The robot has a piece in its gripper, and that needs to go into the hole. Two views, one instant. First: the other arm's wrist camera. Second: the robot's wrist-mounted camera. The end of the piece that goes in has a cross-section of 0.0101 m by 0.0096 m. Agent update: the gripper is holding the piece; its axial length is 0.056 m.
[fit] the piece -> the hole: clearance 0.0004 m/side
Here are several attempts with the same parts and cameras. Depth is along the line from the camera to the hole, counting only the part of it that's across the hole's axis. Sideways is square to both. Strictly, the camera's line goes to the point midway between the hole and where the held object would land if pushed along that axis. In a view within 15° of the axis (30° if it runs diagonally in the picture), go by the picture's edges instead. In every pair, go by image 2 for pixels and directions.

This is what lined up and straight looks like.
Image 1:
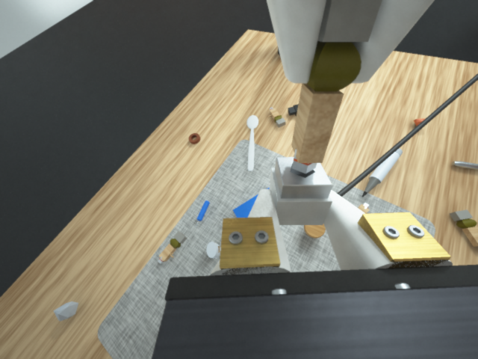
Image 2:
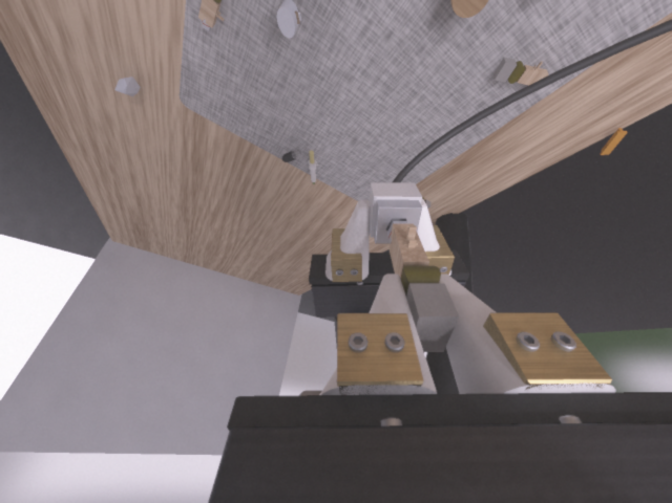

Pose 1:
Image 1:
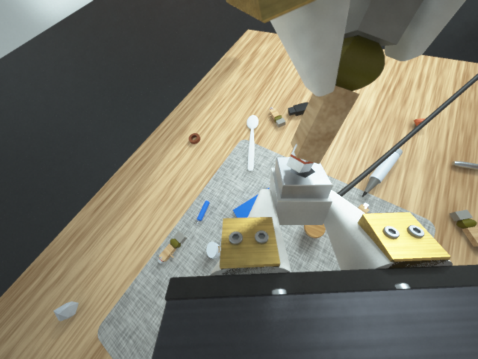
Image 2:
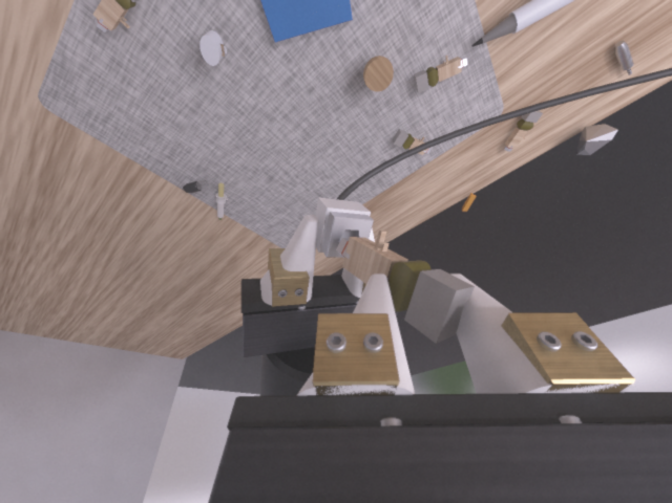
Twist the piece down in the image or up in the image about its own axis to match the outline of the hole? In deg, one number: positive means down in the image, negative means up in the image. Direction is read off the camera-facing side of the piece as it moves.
4
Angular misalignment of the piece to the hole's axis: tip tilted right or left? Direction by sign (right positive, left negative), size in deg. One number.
-15
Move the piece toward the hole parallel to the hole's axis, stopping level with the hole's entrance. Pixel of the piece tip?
(342, 243)

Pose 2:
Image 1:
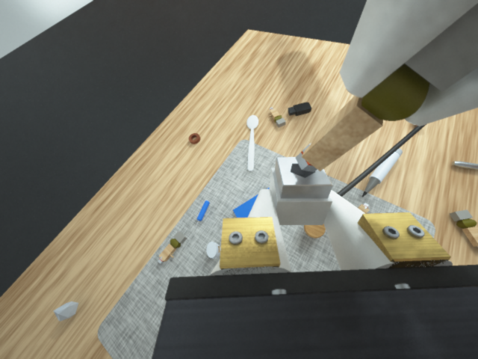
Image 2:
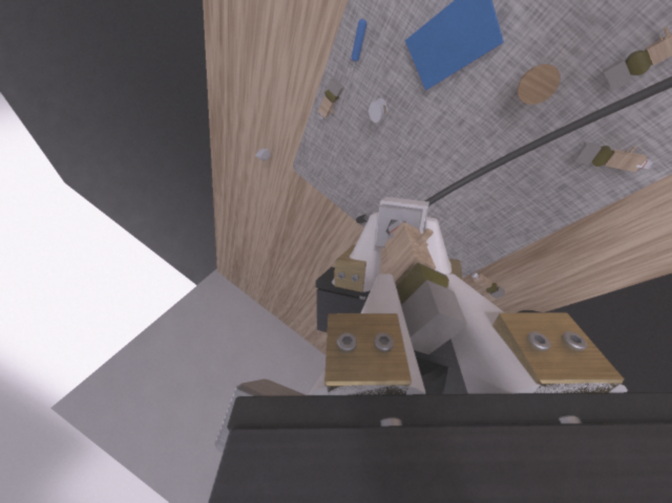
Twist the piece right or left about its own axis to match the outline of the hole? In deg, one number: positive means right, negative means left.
-28
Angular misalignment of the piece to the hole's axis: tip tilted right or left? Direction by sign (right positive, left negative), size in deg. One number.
-20
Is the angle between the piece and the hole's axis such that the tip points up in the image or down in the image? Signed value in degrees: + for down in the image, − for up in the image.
-20
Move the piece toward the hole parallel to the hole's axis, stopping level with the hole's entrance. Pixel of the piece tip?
(400, 227)
